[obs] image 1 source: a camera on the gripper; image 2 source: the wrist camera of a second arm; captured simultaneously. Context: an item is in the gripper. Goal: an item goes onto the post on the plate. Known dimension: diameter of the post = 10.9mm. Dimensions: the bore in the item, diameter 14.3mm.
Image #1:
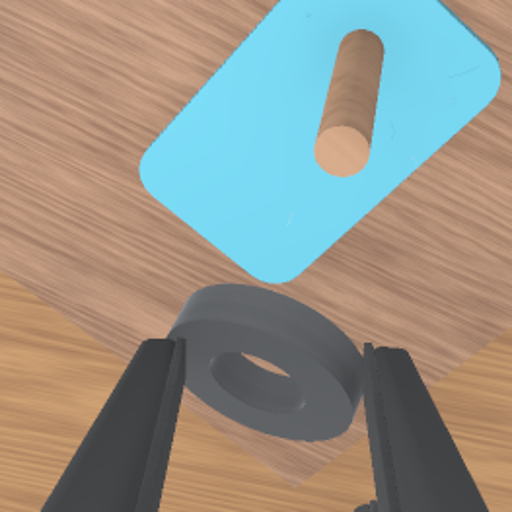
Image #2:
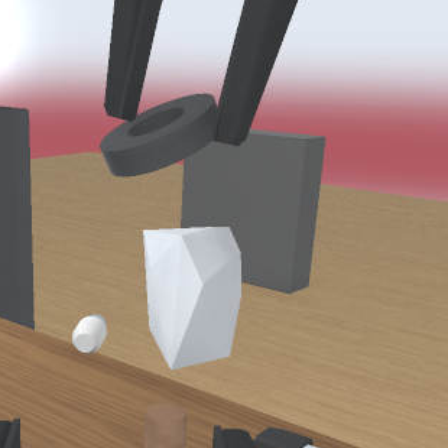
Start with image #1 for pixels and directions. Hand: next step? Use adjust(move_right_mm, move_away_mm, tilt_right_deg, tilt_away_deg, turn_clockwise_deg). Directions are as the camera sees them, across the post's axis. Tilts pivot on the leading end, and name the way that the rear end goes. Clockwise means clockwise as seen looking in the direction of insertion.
adjust(4.1, 0.3, 11, -23, 0)
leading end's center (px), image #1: [274, 347]
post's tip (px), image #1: [341, 151]
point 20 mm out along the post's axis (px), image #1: [332, 199]
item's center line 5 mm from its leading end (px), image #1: [260, 375]
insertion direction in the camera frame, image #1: [0.15, -0.54, 0.83]
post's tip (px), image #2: [166, 411]
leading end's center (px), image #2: [165, 148]
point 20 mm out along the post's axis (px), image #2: [169, 340]
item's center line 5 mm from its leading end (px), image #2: [158, 128]
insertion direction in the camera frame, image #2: [-0.01, 0.92, 0.40]
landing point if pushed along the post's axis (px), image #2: [155, 406]
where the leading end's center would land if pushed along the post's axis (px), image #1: [321, 146]
